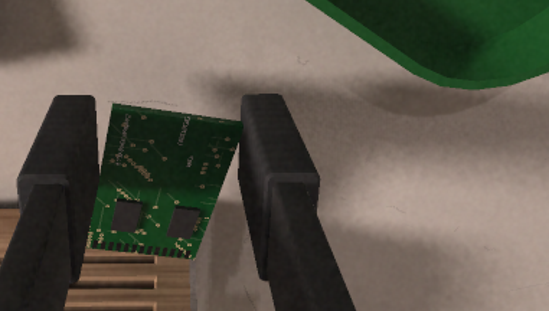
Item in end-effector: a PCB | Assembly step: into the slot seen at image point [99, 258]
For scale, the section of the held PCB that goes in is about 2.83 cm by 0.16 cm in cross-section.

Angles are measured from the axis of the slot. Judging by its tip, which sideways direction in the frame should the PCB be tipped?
Right
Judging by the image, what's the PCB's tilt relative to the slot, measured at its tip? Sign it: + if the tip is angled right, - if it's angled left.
-11°
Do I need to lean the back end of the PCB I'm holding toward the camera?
No.
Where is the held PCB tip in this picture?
(141, 251)
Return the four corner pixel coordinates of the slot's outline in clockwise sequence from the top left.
(45, 254), (154, 254), (154, 261), (43, 262)
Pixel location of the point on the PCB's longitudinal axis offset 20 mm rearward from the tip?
(154, 202)
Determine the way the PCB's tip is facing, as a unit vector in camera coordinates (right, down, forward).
[-0.20, 0.78, 0.59]
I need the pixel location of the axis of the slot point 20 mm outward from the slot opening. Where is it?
(93, 209)
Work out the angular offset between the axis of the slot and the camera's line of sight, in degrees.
35
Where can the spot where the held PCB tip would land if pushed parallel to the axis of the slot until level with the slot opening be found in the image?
(141, 258)
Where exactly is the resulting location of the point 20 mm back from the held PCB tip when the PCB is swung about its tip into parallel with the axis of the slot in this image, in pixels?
(138, 201)
